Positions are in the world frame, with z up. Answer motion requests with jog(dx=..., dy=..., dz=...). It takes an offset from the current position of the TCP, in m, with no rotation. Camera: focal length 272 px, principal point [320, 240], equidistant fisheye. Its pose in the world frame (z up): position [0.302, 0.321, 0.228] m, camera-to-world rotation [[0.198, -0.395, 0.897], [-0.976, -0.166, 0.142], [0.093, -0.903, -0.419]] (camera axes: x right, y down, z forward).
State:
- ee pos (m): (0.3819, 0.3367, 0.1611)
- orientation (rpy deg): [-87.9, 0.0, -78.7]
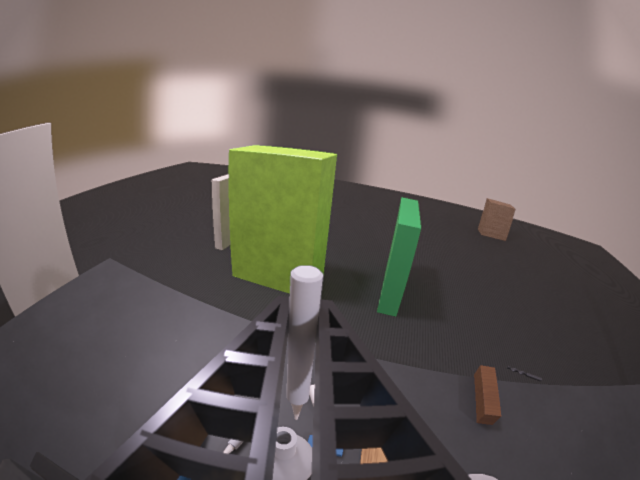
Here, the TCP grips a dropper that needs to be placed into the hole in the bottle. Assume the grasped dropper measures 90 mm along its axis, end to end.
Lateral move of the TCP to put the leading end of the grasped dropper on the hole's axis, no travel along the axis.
jog(dx=-0.0006, dy=0.0070, dz=0.0000)

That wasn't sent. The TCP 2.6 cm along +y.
jog(dx=0.0000, dy=0.0260, dz=0.0000)
